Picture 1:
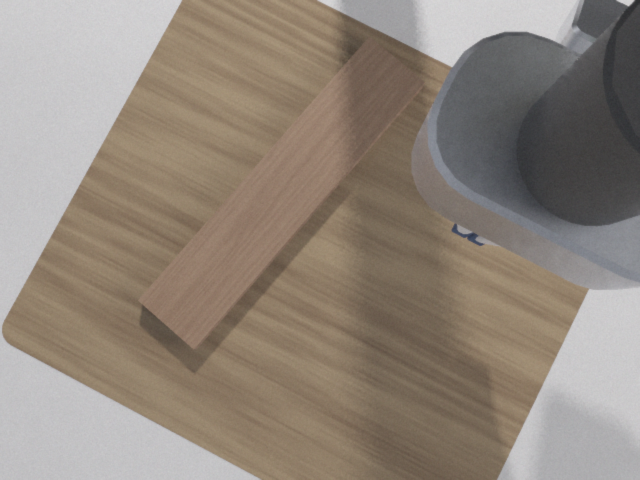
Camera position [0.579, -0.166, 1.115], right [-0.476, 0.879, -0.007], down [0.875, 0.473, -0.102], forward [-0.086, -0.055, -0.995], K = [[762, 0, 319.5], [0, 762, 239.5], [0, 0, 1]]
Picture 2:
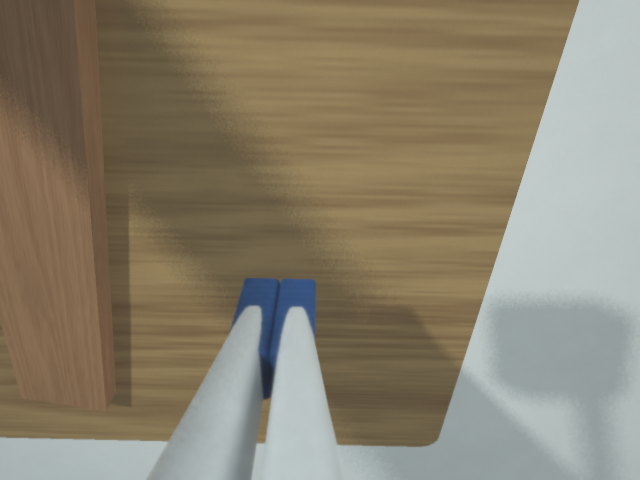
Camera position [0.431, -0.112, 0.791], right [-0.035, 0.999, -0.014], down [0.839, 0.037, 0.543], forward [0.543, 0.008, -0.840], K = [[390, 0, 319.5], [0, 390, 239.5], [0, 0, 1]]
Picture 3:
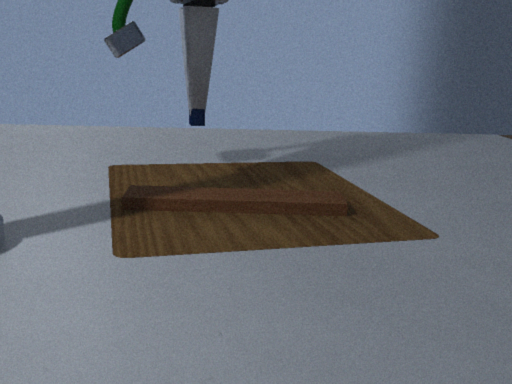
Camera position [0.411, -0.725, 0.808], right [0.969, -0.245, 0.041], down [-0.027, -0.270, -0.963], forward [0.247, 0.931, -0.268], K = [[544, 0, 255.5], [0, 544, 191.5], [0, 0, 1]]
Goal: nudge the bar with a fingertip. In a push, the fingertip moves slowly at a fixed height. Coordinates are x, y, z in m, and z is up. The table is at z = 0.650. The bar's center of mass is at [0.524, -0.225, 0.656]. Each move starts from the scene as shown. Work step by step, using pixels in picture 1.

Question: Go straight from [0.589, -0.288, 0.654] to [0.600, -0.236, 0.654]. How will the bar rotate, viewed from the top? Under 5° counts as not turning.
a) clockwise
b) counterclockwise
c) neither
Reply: Center of mass: [283, 191]
Path: [141, 236] to [206, 293]
Looking along the push, its line passes 0.077 m right of the center of mass.
Pushing on the right turns it counterclockwise.
Answer: b

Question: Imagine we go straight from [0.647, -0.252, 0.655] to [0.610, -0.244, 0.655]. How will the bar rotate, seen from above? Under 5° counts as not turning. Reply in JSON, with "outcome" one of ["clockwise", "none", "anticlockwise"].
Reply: Center of mass: [283, 191]
Path: [145, 349] to [188, 301]
The line of the push goes through the center of mass.
That leaves almost no lever to turn it.
Answer: {"outcome": "none"}

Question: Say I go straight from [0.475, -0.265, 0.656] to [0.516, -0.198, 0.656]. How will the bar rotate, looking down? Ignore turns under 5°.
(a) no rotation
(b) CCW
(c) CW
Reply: Center of mass: [283, 191]
Path: [265, 92] to [329, 200]
Looking along the push, its line passes 0.021 m left of the center of mass.
Pushing on the left turns it clockwise.
Answer: c

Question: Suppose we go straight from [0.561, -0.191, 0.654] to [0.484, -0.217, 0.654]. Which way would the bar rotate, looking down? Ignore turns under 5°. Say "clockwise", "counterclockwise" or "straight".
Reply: Center of mass: [283, 191]
Path: [302, 272] to [325, 142]
Looking along the push, its line passes 0.020 m right of the center of mass.
Pushing on the right turns it counterclockwise.
Answer: counterclockwise
